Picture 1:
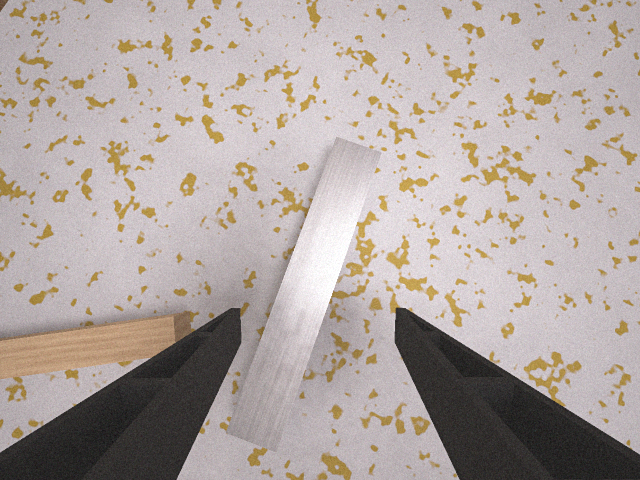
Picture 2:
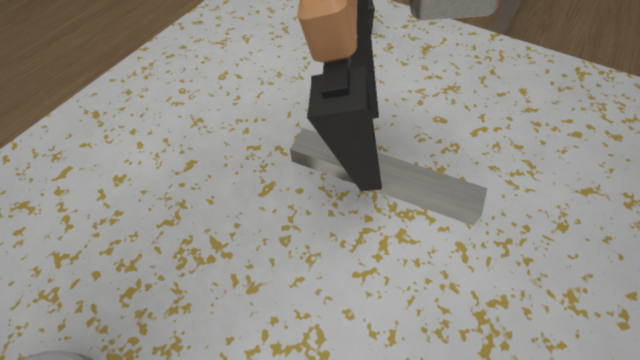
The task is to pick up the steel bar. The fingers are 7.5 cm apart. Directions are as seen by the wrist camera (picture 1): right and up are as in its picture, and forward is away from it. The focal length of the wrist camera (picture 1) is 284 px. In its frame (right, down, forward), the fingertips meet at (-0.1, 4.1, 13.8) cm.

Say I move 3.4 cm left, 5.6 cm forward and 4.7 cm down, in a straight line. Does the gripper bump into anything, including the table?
Yes.
